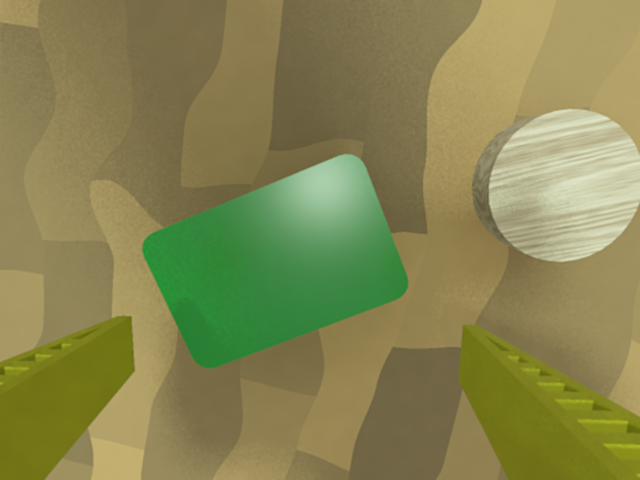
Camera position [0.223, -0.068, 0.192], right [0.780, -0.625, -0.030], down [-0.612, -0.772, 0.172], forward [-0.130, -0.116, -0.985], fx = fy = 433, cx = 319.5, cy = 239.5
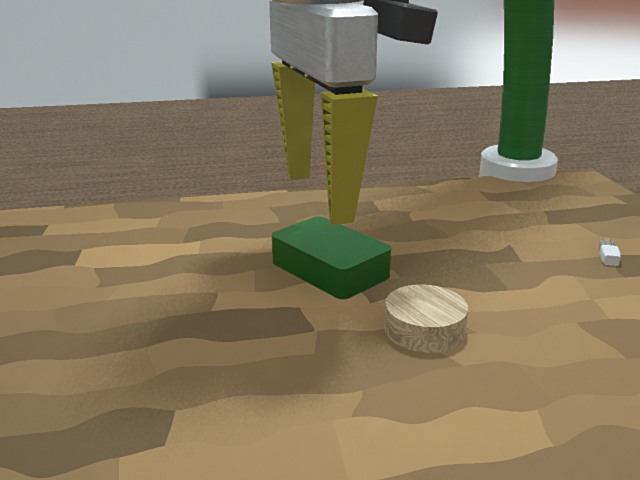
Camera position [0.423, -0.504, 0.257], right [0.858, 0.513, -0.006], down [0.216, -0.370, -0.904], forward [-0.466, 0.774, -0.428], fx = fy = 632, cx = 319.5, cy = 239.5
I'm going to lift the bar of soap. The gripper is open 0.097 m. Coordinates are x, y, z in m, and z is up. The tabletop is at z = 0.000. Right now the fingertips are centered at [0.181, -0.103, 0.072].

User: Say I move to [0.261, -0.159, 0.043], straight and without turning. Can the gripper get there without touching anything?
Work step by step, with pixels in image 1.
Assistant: Path of the gripper's tip: [295, 348] to [577, 298]
Height above the table: 0.072 m to 0.043 m
Nothing is in the way.
Answer: Yes.
